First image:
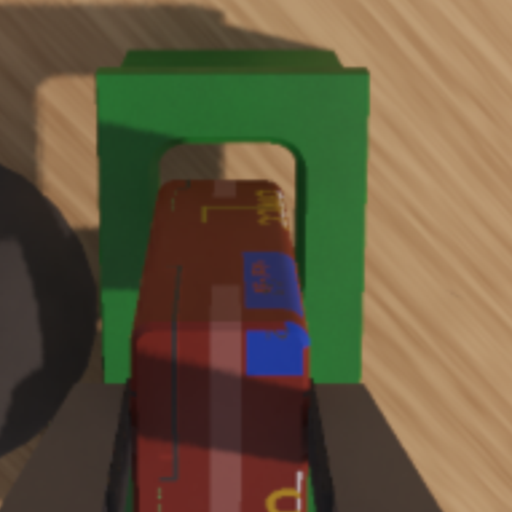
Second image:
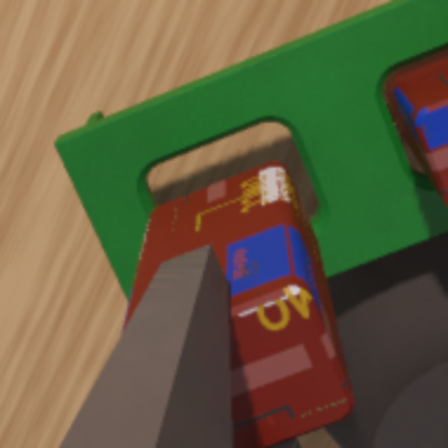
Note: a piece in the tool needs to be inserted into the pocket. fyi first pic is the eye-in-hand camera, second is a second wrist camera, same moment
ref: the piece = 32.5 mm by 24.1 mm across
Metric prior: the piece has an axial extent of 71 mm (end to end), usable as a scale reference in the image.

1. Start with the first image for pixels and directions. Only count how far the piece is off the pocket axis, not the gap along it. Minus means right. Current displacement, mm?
1 mm
